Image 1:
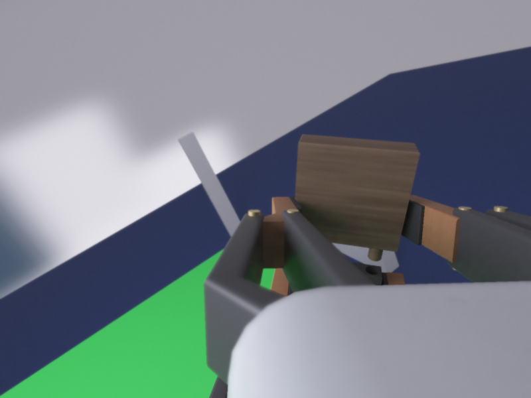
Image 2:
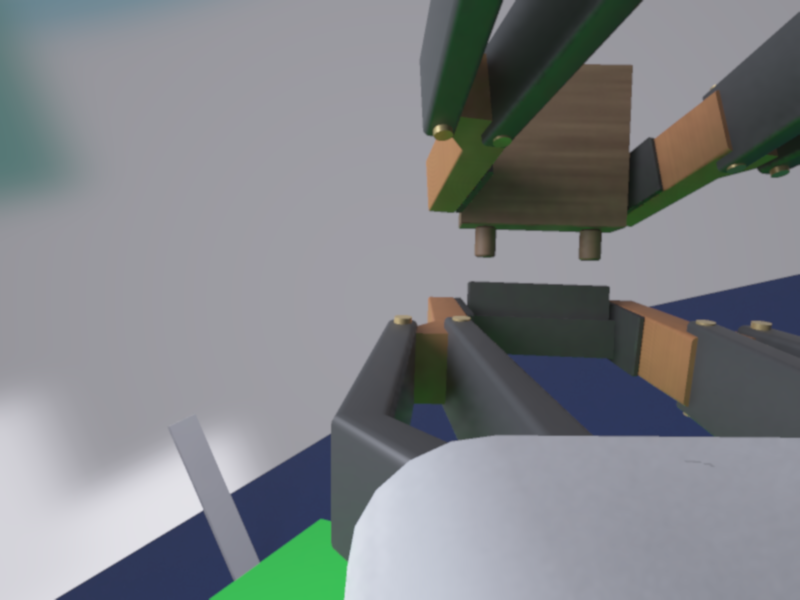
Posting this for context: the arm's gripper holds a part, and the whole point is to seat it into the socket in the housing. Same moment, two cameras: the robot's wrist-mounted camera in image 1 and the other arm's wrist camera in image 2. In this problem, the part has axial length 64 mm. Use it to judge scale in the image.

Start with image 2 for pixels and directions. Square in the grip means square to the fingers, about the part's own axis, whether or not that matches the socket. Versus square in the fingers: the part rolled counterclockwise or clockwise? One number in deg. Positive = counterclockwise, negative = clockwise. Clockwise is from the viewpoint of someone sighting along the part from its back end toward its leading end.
-17

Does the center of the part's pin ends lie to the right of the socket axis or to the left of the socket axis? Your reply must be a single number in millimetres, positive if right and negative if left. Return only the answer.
-0.1

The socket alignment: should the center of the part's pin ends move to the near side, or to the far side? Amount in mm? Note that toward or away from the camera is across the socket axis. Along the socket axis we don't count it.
0.0 mm

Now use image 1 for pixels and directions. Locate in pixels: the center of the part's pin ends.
(341, 253)

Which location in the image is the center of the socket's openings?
(339, 265)

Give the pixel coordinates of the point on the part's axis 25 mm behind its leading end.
(346, 214)

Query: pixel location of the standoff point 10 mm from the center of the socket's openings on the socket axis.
(341, 250)

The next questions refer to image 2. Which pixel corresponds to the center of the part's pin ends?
(536, 258)

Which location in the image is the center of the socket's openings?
(536, 283)

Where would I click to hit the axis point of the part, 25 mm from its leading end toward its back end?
(539, 185)

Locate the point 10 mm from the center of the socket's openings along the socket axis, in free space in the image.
(537, 254)

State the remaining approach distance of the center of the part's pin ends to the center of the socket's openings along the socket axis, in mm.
8.5 mm

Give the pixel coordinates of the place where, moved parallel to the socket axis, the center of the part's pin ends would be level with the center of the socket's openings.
(535, 283)

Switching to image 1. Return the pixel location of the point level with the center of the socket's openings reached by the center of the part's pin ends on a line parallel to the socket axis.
(339, 265)
